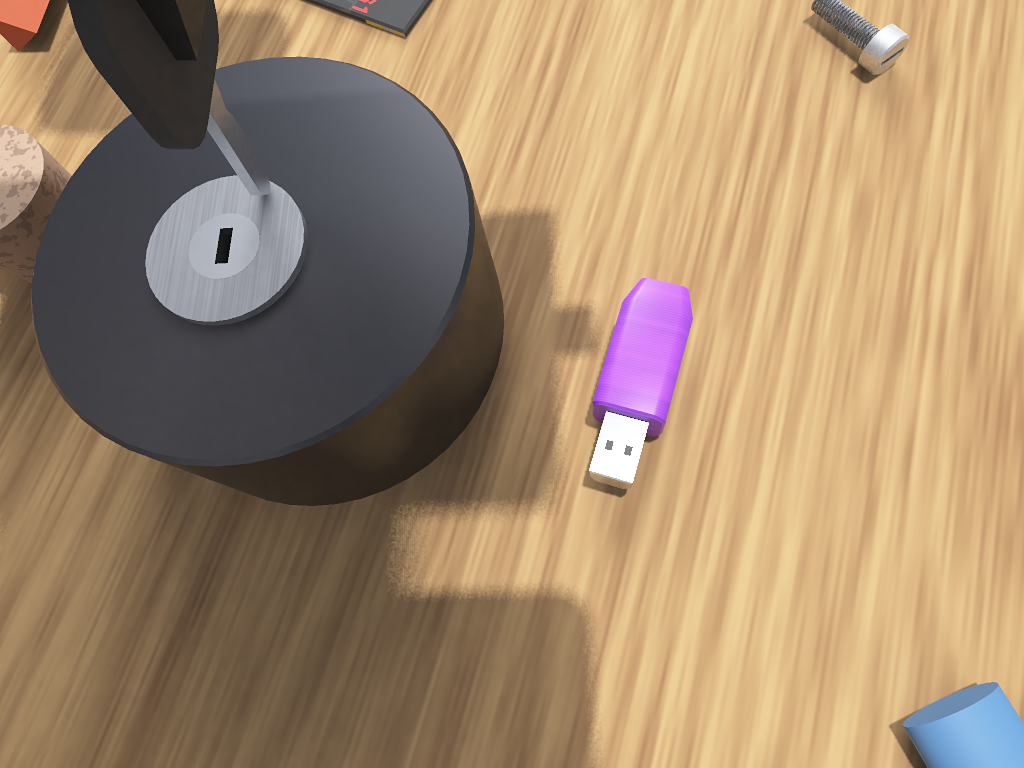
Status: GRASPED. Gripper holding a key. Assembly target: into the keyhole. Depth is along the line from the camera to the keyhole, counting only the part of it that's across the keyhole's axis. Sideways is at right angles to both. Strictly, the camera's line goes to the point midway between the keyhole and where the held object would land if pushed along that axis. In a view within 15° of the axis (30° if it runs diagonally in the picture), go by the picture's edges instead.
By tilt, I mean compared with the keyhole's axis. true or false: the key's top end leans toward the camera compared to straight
true

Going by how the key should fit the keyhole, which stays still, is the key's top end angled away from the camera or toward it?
The top end is angled 6.2 degrees toward the camera.

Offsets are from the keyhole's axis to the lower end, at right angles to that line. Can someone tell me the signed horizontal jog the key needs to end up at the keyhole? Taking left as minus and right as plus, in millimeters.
-11 mm

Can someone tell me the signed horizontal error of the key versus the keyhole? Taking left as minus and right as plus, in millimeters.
+11 mm

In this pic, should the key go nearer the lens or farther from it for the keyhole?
Nearer

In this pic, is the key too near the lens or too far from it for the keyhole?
Too far

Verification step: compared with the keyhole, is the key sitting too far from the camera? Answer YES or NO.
YES

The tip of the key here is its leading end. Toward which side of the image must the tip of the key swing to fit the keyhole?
Right

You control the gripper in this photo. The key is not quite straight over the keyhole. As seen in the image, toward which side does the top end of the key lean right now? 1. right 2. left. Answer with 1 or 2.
1
